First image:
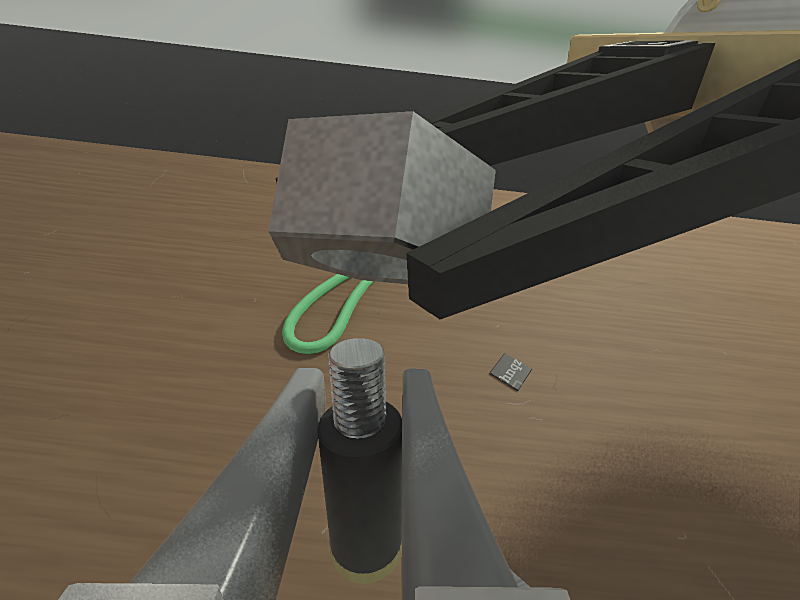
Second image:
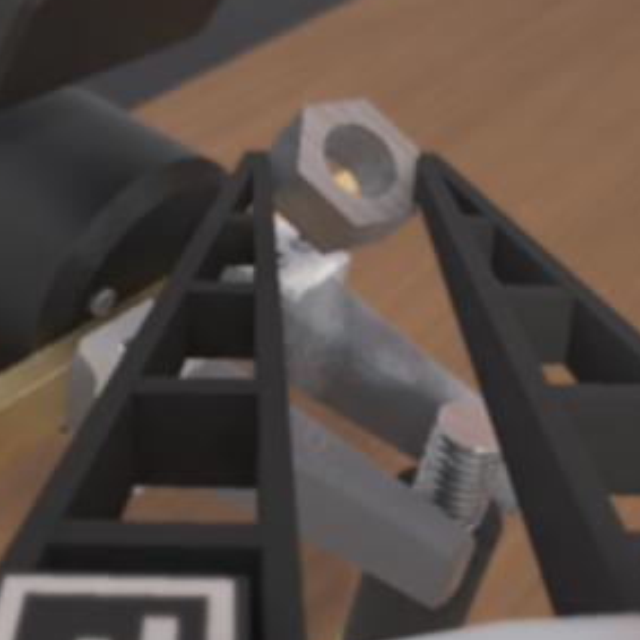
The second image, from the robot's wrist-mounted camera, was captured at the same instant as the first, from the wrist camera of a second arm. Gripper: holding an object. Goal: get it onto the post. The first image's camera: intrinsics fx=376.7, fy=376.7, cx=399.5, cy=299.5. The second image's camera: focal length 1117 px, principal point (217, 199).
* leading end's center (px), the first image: (372, 266)
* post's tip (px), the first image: (356, 351)
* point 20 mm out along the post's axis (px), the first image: (351, 259)
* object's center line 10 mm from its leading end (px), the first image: (386, 173)
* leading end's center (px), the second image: (325, 192)
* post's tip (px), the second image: (475, 423)
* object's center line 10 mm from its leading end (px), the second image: (359, 160)
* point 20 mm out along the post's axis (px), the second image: (512, 324)
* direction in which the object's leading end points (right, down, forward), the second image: [-0.41, 0.44, 0.80]
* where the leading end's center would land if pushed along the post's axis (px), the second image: (291, 340)
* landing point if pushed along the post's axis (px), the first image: (378, 475)
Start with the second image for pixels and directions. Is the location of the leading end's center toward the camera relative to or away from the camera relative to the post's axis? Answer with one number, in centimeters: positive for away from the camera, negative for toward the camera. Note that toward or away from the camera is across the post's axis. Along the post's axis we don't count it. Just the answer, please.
0.58
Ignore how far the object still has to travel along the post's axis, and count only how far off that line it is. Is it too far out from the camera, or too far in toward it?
Too far out from the camera, 5.8 mm.
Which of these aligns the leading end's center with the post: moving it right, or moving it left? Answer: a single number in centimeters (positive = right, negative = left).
3.13
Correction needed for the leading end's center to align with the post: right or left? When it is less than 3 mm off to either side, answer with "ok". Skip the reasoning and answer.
right
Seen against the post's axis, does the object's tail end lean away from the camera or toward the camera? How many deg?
toward, 20°
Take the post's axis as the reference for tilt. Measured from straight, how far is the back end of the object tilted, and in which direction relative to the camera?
20°, toward the camera
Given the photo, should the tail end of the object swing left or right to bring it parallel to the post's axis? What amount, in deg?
left, 24°
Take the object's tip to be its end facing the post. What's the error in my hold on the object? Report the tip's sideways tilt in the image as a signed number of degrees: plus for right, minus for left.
-24°
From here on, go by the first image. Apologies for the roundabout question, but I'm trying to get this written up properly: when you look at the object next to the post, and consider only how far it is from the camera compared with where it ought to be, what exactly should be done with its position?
Move it farther from the camera
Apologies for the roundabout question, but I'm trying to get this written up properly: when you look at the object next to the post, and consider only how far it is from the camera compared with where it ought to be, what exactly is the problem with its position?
It's too close to the camera
